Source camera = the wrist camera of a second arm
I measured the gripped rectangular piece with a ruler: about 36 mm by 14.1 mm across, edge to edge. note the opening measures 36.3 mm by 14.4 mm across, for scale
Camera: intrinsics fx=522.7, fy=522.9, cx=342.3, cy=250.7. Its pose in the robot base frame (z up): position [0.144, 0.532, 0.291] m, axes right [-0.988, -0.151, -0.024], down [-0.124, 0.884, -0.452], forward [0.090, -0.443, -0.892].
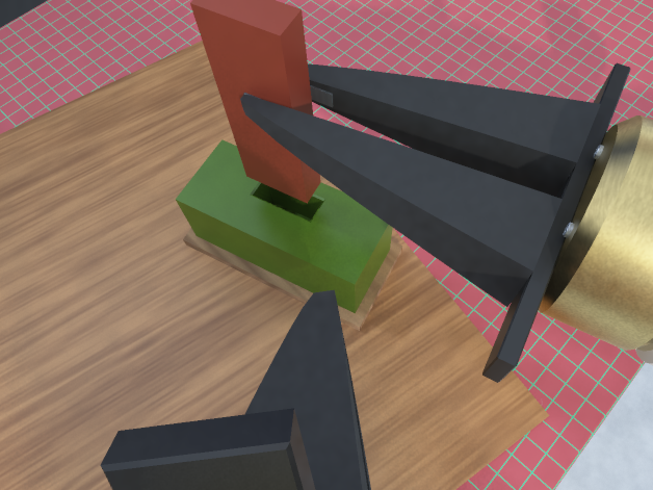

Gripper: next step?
It's lined up and straight, so guide it straight in.
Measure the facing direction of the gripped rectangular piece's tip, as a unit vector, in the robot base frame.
[0.00, 0.00, -1.00]
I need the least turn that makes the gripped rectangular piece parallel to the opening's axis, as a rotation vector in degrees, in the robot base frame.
[0, 0, 0]
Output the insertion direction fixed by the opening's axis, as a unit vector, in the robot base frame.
[0.00, 0.00, -1.00]
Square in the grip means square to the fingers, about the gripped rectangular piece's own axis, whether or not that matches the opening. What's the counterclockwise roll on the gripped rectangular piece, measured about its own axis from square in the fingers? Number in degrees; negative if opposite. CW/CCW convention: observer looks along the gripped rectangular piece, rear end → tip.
0.0
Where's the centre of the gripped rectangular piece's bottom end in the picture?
(283, 179)
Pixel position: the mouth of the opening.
(287, 196)
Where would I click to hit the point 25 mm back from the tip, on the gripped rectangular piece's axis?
(276, 148)
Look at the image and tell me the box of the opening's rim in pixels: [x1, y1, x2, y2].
[252, 174, 323, 220]
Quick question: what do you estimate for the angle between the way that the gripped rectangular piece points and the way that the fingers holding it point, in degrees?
90.0
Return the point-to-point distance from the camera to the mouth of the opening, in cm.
28.6 cm
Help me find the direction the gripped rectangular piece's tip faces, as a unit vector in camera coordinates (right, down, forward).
[0.03, 0.45, 0.89]
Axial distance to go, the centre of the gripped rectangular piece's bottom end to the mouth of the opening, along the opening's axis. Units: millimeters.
17 mm
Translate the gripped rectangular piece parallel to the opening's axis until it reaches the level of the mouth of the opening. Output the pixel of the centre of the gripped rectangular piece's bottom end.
(287, 196)
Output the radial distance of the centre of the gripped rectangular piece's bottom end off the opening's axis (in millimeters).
0
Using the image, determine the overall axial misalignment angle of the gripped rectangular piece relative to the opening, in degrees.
0.1
